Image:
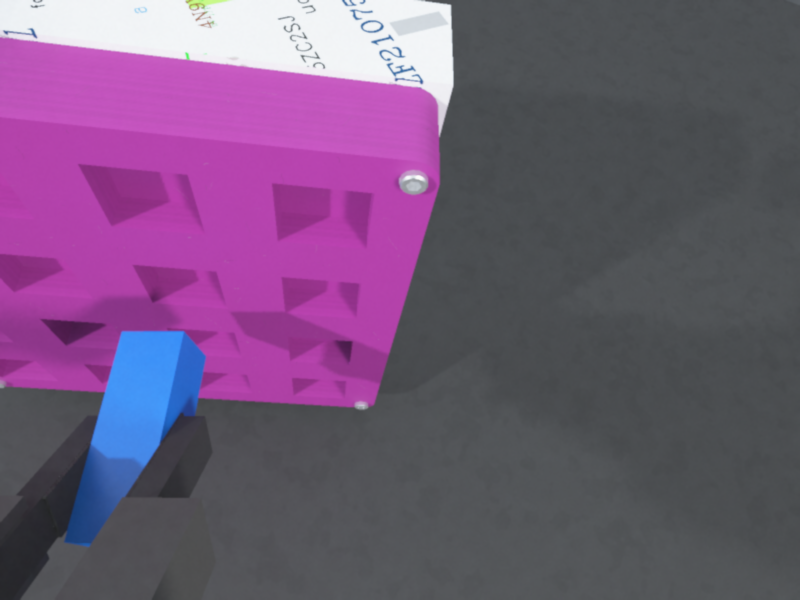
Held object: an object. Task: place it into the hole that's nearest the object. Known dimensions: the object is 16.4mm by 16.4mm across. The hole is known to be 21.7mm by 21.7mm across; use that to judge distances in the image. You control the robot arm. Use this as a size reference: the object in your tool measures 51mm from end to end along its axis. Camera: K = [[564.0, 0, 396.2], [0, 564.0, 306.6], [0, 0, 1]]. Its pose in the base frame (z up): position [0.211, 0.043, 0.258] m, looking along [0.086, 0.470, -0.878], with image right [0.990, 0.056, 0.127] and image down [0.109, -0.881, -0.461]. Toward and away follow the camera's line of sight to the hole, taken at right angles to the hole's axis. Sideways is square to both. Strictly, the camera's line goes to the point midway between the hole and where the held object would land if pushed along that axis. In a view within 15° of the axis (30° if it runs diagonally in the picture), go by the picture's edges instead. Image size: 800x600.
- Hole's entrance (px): [182, 288]
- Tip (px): [166, 344]
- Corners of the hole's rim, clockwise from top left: [132, 264], [216, 271], [227, 308], [152, 303]
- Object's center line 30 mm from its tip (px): [140, 455]
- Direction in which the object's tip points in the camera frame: [0.02, -0.88, 0.47]
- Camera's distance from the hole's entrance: 17.0 cm
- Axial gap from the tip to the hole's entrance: 16.6 mm
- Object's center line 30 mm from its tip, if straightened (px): [140, 455]
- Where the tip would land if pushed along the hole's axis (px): [178, 290]
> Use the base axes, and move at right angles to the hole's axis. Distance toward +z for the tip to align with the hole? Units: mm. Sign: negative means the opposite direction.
+1.8
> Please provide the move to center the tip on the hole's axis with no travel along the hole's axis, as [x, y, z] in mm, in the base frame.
[1.6, 0.1, 1.8]
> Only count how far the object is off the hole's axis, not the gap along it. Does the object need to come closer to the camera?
Yes.
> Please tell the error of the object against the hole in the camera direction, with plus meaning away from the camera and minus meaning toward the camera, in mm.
+2.2 mm
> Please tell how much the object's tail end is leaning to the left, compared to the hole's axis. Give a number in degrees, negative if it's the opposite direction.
0
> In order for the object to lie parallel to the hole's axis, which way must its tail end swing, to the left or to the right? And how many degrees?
0°
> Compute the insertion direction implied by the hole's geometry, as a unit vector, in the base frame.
[-0.04, 1.00, 0.00]
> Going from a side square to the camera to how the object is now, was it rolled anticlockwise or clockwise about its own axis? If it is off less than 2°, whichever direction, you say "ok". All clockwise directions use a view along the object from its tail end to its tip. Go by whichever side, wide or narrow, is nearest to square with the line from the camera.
Anticlockwise
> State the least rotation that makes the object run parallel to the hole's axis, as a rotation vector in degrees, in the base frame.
[0, 0, 0]
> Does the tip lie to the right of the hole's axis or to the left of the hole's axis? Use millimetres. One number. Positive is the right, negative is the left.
-1.0
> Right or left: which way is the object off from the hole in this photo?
It's off to the left.
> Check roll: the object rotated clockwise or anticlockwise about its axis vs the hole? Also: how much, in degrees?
Anticlockwise, 10°
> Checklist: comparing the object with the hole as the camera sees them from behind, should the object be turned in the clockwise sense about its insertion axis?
Yes
